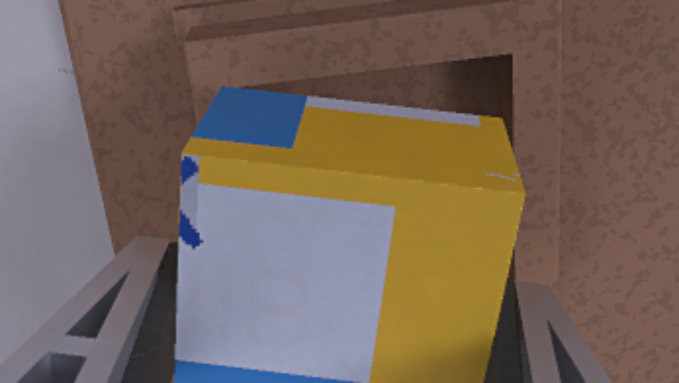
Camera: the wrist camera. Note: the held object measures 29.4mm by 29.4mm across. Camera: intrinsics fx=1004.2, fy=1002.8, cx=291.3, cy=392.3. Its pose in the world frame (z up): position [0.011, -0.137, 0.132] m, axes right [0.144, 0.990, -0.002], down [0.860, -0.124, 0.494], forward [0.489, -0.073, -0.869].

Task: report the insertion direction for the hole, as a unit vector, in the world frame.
[0.00, 0.00, -1.00]
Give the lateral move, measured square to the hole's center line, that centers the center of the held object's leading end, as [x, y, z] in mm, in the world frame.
[0.2, 5.2, 0.0]
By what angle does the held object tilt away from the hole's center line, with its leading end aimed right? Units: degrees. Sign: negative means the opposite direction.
+5
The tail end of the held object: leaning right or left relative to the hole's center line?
left
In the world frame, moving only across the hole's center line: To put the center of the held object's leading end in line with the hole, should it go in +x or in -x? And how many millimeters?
0.2 mm +x
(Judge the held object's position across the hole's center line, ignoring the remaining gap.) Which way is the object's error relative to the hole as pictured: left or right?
Left
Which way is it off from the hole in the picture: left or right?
Left
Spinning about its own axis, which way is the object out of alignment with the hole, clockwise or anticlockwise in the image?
It's out clockwise.
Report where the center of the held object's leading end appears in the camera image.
[345, 233]
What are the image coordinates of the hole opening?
[384, 201]
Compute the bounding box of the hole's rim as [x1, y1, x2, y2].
[238, 53, 515, 330]
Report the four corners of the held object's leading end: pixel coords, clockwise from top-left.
[221, 85], [502, 117], [453, 362], [209, 332]
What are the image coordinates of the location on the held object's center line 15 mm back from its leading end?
[337, 290]
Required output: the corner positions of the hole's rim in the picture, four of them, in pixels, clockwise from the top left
[238, 87], [512, 53], [515, 304], [273, 330]
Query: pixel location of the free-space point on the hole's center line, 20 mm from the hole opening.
[400, 265]
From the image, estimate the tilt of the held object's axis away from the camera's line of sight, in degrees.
22
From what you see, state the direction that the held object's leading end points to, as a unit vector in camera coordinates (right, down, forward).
[0.09, -0.51, 0.85]
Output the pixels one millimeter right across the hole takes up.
8.4
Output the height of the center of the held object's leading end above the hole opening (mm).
9.2
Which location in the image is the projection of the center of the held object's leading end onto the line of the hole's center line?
[391, 228]
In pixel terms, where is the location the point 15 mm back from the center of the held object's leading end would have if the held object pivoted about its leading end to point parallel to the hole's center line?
[351, 287]
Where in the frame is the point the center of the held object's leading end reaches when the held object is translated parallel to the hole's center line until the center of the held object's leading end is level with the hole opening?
[341, 205]
